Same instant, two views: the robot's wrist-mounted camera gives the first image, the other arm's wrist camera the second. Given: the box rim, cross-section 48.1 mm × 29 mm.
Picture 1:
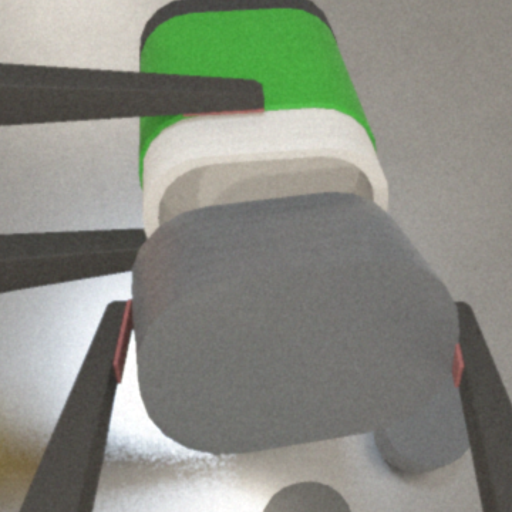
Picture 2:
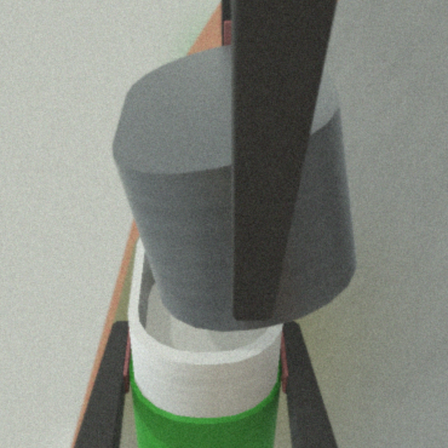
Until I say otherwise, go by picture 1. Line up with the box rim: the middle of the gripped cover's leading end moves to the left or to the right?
right

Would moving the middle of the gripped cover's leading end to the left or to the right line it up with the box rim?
right

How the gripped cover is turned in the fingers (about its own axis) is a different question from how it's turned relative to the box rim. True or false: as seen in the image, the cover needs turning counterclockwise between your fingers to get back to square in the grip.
False

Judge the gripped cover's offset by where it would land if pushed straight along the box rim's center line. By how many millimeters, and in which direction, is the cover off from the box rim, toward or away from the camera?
9 mm away from the camera
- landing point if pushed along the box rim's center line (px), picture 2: (250, 277)
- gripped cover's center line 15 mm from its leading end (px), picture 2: (237, 167)
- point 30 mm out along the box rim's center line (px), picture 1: (287, 324)
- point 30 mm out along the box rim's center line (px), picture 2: (205, 136)
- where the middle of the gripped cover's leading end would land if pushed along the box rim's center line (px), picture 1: (265, 249)
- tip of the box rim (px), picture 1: (267, 214)

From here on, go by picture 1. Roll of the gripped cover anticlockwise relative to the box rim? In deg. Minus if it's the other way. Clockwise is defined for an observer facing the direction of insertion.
0
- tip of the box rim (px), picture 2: (205, 276)
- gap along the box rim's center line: 0.009 m

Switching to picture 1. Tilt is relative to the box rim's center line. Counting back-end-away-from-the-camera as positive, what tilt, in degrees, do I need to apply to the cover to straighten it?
12 degrees
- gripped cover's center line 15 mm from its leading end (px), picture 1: (286, 320)
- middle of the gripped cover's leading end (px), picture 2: (252, 239)
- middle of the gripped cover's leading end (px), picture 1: (271, 280)

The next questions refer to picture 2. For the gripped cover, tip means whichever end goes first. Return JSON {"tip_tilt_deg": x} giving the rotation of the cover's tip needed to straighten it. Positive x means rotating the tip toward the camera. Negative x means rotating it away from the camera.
{"tip_tilt_deg": -4}
